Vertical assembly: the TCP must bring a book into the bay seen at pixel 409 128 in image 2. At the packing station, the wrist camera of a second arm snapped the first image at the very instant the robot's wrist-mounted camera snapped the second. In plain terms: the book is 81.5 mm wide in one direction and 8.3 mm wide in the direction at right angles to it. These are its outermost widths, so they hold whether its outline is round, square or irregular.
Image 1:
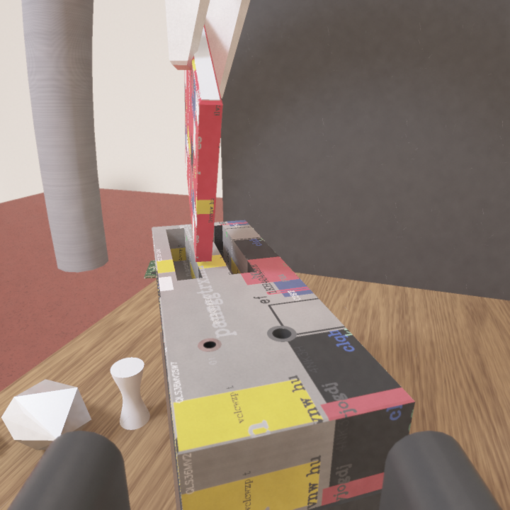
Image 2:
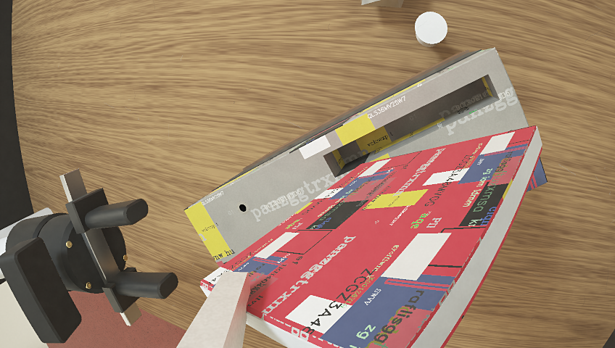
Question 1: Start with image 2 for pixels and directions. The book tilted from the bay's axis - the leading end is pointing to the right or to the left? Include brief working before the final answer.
Leading end at x=439, y=155
50 mm back along its center line: x=364, y=230
If it were straight, that would be at x=450, y=208
The difference has a component of 82.0 px to the left
At about 3.73 px/mm, that's 82.0 / 3.73 = 22.0 mm
Its back end leans asin(22.0 / 50) = 26° that way, so its leading end points to the right
Answer: Right
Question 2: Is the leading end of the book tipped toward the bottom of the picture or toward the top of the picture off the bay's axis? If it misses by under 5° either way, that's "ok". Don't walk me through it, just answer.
Up
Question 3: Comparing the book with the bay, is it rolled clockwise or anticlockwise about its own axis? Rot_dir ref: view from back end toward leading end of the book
Clockwise
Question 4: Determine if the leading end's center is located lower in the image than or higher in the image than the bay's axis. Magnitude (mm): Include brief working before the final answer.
Leading end at x=439, y=155, bay at x=409, y=128
Gap along the axis ≈ 21.7 mm
Pushed straight in, it lands at x=437, y=143
Its miss has a component of 12.5 px toward the bottom of the picture
Scale that way ≈ 2.2 px/mm
Offset = 12.5 / 2.2 = 5.7 mm
Answer: 5.7 mm lower
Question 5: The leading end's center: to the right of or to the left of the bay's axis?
Right
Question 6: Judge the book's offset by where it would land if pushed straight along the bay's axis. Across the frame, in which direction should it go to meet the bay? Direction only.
left
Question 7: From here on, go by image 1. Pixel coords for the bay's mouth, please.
x=181, y=249
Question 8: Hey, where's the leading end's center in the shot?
x=197, y=208
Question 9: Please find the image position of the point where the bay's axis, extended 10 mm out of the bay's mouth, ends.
x=179, y=233
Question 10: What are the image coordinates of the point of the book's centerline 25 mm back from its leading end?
x=197, y=174
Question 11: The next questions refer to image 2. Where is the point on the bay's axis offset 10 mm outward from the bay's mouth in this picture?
x=408, y=132
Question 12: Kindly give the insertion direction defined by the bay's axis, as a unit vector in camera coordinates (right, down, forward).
[0.32, -0.30, 0.90]
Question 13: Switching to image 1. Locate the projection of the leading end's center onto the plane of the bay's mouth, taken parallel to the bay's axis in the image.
x=199, y=243
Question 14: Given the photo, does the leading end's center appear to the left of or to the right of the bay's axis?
Right
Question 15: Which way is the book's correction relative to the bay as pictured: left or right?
Left
